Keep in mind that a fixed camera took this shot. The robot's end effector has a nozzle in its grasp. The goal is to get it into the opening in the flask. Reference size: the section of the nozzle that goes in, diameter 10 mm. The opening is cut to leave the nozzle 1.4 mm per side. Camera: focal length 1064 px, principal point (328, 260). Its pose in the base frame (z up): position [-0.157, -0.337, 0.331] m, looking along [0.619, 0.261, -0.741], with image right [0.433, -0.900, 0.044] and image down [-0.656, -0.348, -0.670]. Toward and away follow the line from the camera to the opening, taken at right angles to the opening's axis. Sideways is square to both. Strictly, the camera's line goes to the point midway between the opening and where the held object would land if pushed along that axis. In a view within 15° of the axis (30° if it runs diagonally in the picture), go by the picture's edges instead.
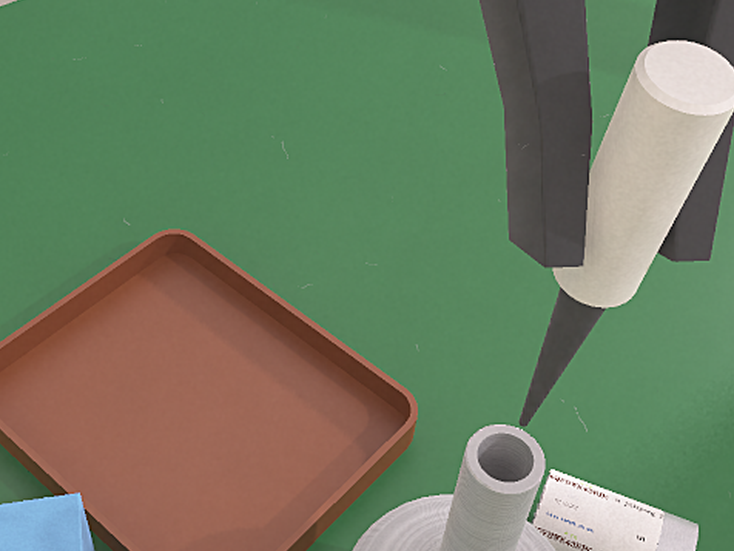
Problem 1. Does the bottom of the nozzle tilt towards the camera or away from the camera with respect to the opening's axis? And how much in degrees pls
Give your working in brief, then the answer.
If it were straight, the nozzle would be seen about 36° from end-on
It's seen about 33° from end-on
Its rear end leans 36 - 33 = 3° towards the camera, so its bottom points away from the camera
Answer: Away, 3°
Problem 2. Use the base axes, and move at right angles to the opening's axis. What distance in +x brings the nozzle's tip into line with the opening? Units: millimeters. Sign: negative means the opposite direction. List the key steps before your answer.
Move right ≈ -1.4 mm, along [0.08, -1.00, 0.00]
Move away from the camera ≈ -1.6 mm, along [1.00, 0.08, 0.00]
x: -1.4 × 0.08 + -1.6 × 1.0 = -1.7 mm
Answer: -1.7
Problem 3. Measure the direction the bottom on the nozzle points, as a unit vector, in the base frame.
[0.05, 0.08, -1.00]
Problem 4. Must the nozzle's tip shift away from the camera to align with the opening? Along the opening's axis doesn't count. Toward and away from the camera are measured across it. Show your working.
Bottom at (523, 422), opening at (505, 457)
Gap along the axis ≈ 12.5 mm
Pushed straight in, it lands at (513, 453)
Its miss has a component of 6.0 px away from the camera
Scale that way ≈ 3.71 px/mm
Offset = 6.0 / 3.71 = 1.6 mm
Answer: No
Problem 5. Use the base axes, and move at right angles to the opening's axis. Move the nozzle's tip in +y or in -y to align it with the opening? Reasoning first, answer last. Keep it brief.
Move right ≈ -1.4 mm, along [0.08, -1.00, 0.00]
Move away from the camera ≈ -1.6 mm, along [1.00, 0.08, 0.00]
y: -1.4 × -1.0 + -1.6 × 0.08 = 1.3 mm
Answer: +y
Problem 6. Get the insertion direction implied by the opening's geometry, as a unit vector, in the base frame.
[0.00, 0.00, -1.00]
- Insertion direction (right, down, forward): [-0.04, 0.67, 0.74]
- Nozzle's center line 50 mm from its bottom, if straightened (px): (572, 269)
